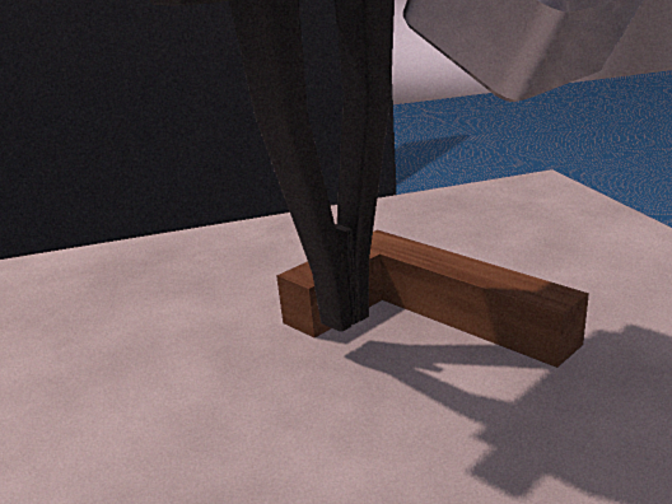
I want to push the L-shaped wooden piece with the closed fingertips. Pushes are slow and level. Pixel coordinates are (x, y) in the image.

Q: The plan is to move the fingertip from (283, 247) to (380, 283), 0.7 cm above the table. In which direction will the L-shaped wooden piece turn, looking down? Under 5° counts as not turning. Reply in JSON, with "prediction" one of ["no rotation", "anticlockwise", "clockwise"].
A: {"prediction": "no rotation"}
